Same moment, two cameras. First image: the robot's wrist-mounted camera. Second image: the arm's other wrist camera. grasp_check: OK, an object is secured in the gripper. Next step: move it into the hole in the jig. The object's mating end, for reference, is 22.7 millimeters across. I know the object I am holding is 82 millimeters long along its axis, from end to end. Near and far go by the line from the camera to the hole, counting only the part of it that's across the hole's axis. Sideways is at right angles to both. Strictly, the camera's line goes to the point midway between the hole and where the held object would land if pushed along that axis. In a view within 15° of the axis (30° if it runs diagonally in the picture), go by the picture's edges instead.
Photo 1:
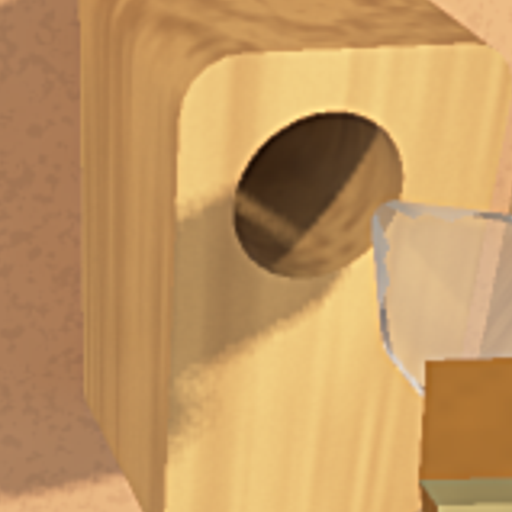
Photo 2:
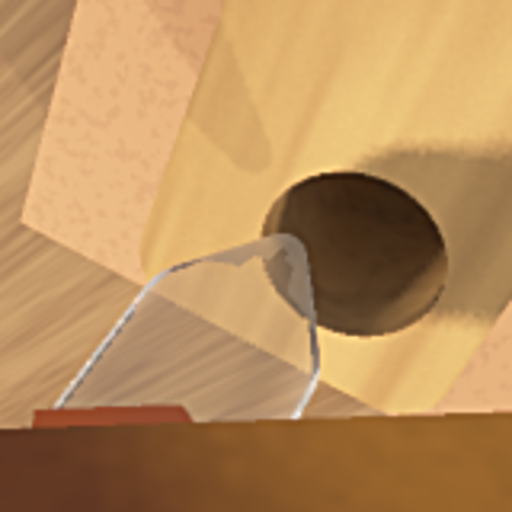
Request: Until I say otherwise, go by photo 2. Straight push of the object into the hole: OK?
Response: Not yet. Shift the object 0.0071 m to the right. Then push it straight in.
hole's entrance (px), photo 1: (320, 197)
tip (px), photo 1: (391, 220)
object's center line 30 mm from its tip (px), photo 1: (508, 342)
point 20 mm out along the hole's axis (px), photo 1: (391, 276)
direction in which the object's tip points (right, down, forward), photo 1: [-0.48, -0.55, 0.69]
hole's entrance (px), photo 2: (350, 257)
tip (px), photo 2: (284, 252)
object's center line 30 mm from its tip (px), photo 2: (191, 394)
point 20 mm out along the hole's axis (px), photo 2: (295, 341)
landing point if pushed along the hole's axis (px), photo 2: (302, 228)
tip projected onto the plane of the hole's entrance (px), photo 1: (369, 197)
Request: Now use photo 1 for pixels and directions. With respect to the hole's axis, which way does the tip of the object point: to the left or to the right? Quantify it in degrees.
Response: 0°
